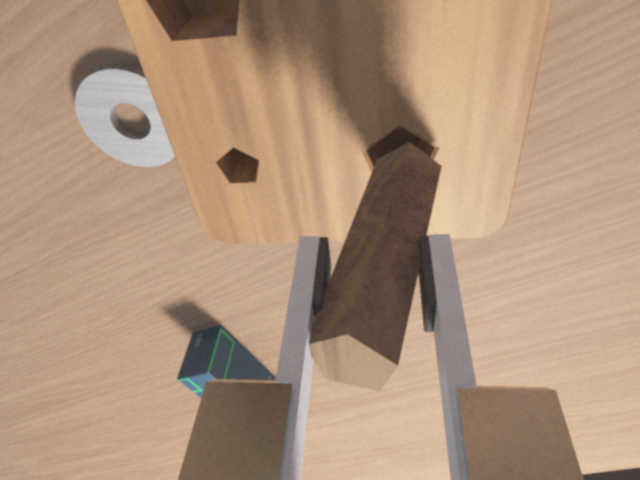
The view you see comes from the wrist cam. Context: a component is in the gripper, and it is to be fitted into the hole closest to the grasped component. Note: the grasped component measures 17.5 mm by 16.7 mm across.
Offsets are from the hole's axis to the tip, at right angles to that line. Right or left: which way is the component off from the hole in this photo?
It's off to the right.

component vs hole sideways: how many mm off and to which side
1.9 mm, right

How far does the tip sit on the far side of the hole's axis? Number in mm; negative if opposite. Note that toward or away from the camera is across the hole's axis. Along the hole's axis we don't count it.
+1.8

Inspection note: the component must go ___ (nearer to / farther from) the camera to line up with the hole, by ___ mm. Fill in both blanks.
Nearer to, 1.8 mm

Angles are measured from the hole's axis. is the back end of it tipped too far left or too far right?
left
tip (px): [408, 171]
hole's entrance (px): [400, 159]
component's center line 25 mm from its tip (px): [390, 232]
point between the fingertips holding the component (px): [373, 250]
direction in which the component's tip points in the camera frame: [0.30, -0.67, 0.68]
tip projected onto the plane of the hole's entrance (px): [407, 164]
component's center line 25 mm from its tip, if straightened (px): [414, 232]
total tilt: 12.8°
